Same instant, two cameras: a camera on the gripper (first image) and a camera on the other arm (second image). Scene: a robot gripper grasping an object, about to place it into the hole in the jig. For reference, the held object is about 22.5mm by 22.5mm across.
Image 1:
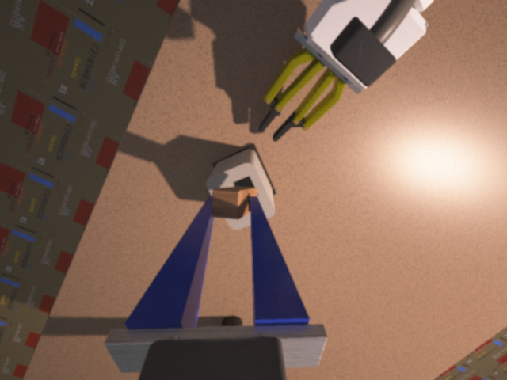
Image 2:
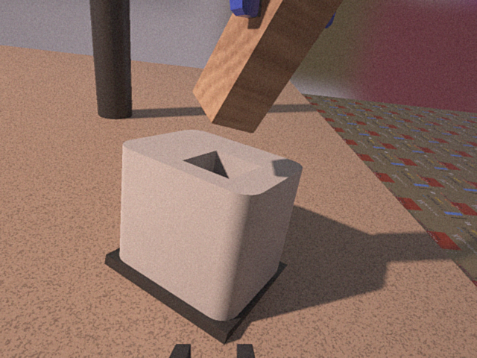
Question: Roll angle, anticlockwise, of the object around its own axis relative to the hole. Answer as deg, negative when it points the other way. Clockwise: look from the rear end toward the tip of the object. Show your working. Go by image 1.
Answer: Across its tip, its midline runs from (246, 206) to (247, 187)
Matched to the hole, that would run from (250, 206) to (243, 188)
So it's rolled about 25° clockwise
=> -25

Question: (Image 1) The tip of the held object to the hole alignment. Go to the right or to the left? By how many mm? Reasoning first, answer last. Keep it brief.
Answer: Tip at (247, 197), hole at (243, 189)
Gap along the axis ≈ 23.9 mm
Pushed straight in, it lands at (248, 188)
Its miss has a component of 4.3 px to the right
Scale that way ≈ 0.85 px/mm
Offset = 4.3 / 0.85 = 5.1 mm
=> 5.1 mm left

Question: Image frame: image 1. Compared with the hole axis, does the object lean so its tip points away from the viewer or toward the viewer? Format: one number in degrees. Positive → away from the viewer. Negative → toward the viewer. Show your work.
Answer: Tip at (247, 197)
50 mm back along its center line: (232, 201)
If it were straight, that would be at (244, 222)
The difference has a component of 16.5 px toward the viewer
At about 1.0 px/mm, that's 16.5 / 1.0 = 16.5 mm
Its rear end leans asin(16.5 / 50) = 19° that way, so its tip points away from the viewer
=> 19
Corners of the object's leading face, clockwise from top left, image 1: (238, 187), (257, 188), (255, 207), (237, 206)
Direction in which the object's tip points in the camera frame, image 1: [0.22, -0.04, 0.97]
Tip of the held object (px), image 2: (222, 114)
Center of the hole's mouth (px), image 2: (222, 163)
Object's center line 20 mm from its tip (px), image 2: (246, 73)
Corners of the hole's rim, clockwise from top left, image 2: (182, 160), (216, 150), (260, 166), (230, 179)
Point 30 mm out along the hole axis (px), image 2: (232, 99)
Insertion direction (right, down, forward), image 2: [-0.16, 0.91, 0.37]
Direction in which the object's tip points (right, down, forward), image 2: [-0.50, 0.71, 0.49]
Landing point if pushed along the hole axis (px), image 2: (214, 165)
